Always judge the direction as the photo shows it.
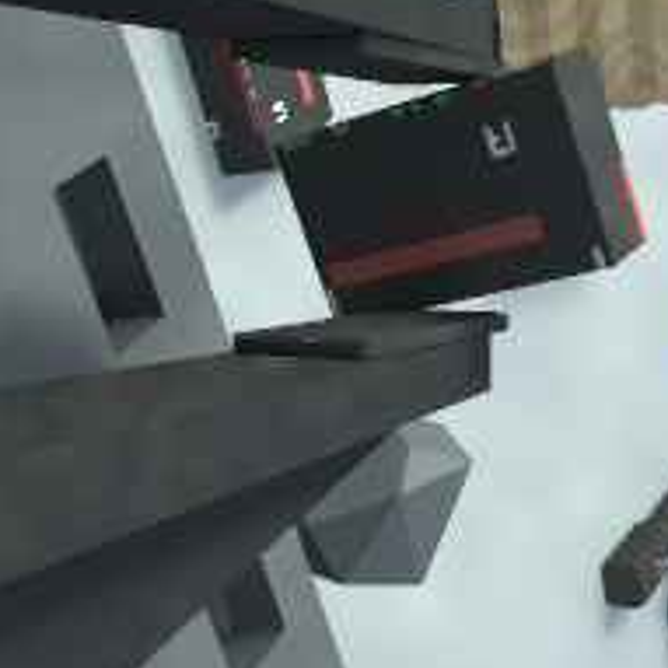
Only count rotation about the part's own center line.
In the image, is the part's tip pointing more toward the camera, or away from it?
Away

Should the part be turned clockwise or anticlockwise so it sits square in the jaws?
Clockwise
